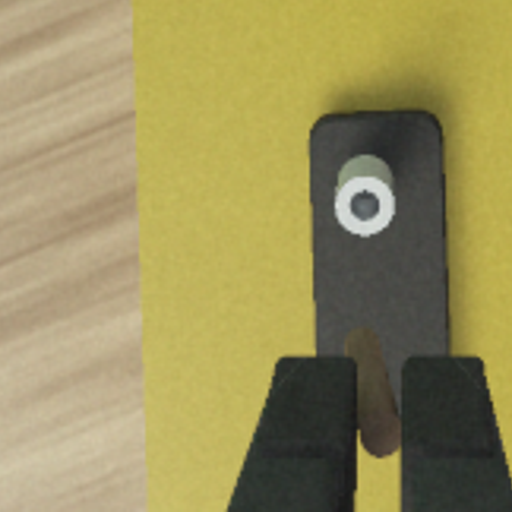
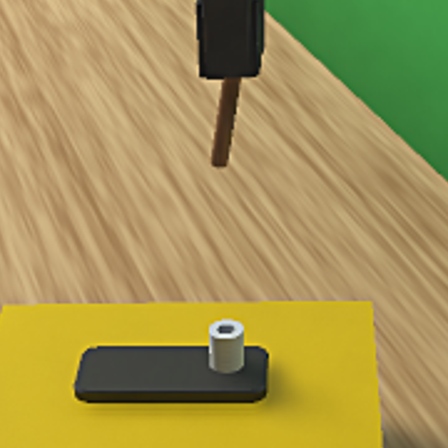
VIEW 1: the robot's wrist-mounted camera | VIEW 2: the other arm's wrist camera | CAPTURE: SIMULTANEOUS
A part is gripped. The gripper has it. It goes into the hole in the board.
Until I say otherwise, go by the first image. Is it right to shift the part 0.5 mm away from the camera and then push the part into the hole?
No. That move goes the wrong way. Tilt the part's tail end 4° left and 10° away from the camera, pivoting on its tip. Move the part 0.5 mm towards the camera. Then push it straight in.
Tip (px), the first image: (361, 345)
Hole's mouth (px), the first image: (364, 205)
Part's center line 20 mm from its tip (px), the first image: (372, 393)
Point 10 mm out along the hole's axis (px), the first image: (364, 227)
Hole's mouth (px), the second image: (226, 329)
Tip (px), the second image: (218, 163)
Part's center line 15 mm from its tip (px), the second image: (227, 109)
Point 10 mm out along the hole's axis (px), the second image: (225, 298)
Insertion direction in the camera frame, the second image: [0.08, 0.75, 0.66]
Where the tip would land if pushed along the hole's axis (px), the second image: (224, 329)
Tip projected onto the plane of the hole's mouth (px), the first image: (365, 208)
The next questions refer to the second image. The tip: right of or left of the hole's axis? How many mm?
0.5 mm left
